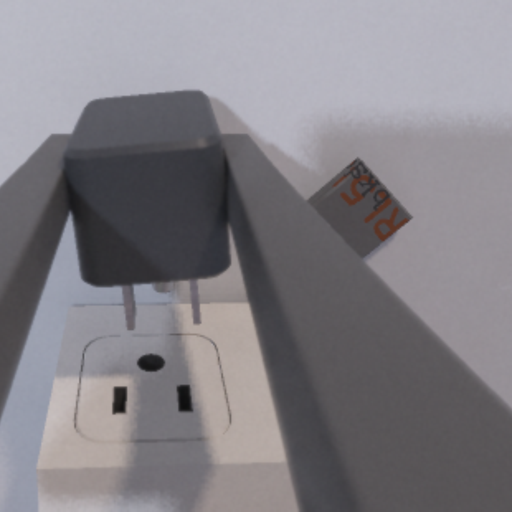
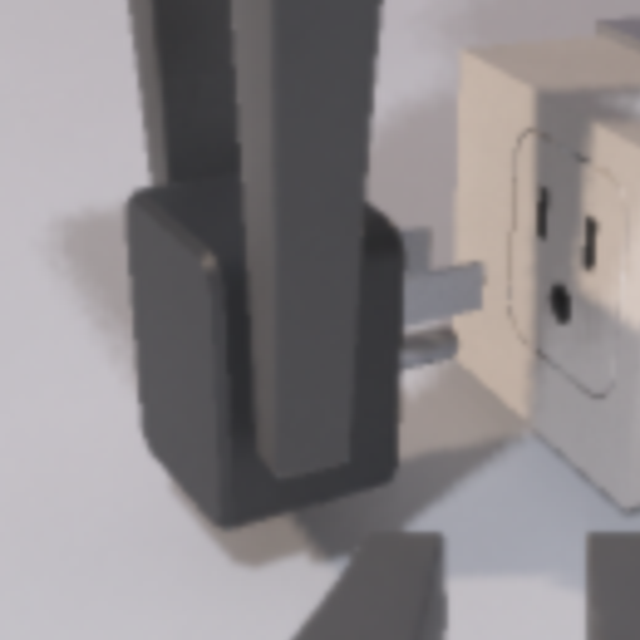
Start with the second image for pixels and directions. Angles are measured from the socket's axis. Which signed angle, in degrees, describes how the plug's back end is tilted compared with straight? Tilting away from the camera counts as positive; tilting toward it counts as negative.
-5°
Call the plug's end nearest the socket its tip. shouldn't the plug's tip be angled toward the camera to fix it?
yes
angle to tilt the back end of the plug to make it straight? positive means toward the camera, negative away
-5°
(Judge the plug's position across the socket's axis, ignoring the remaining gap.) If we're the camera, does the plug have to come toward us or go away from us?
toward us
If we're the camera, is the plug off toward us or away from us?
away from us
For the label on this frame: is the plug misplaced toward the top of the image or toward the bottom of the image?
Bottom
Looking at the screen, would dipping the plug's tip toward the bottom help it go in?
Yes
